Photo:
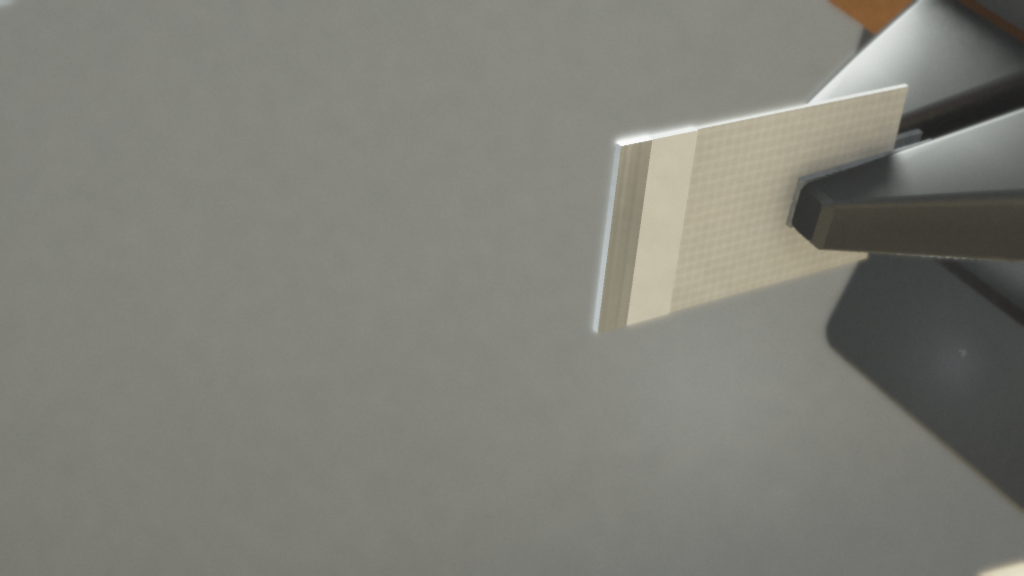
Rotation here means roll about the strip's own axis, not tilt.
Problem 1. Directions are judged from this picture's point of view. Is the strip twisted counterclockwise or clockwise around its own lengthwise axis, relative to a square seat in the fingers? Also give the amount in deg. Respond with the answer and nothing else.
7 degrees counterclockwise
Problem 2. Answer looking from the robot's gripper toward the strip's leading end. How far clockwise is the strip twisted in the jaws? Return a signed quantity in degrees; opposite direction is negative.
7
